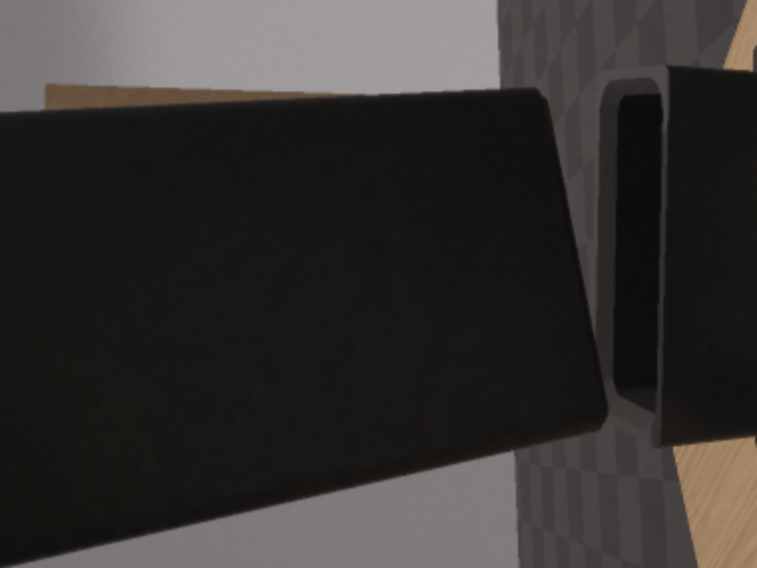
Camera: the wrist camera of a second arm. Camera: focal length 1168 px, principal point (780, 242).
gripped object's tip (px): (556, 264)
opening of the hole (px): (626, 251)
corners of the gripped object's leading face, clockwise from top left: (507, 126), (547, 94), (610, 417), (565, 425)
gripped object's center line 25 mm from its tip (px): (348, 293)
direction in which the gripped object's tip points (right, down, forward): [0.82, -0.12, 0.56]
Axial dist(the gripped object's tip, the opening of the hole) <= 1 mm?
no
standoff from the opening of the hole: 13.4 mm
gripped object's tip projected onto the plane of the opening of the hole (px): (655, 261)
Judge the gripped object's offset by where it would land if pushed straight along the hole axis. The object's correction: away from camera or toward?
Away from the camera.
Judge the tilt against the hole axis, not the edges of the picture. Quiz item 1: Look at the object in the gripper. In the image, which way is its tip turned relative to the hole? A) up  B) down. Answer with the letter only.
A
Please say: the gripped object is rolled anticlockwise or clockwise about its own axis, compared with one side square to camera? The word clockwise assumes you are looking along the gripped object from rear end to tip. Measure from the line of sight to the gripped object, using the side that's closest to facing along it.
anticlockwise
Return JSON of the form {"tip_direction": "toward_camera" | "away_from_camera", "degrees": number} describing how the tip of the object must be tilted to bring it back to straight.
{"tip_direction": "toward_camera", "degrees": 3}
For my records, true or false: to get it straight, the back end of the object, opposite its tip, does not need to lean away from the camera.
False
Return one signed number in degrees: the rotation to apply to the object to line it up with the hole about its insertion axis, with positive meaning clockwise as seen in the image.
16
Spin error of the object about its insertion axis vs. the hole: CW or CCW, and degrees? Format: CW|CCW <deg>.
CCW 16
